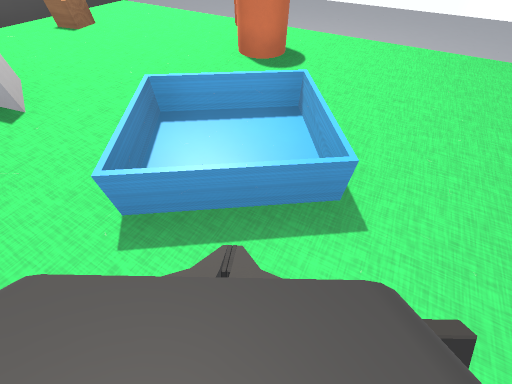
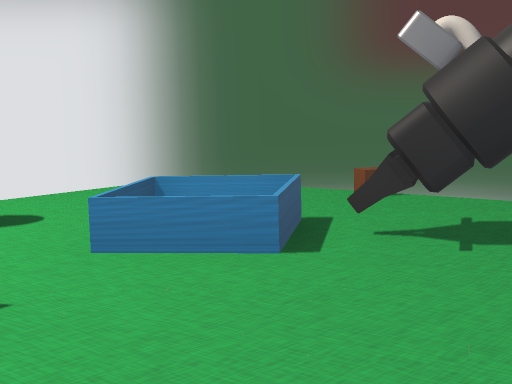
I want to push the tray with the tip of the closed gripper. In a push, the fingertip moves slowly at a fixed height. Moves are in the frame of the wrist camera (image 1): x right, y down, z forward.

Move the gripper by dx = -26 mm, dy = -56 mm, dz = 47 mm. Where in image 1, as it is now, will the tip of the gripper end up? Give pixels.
(202, 155)

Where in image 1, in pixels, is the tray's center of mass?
(231, 136)

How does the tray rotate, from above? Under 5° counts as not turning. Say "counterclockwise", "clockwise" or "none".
clockwise
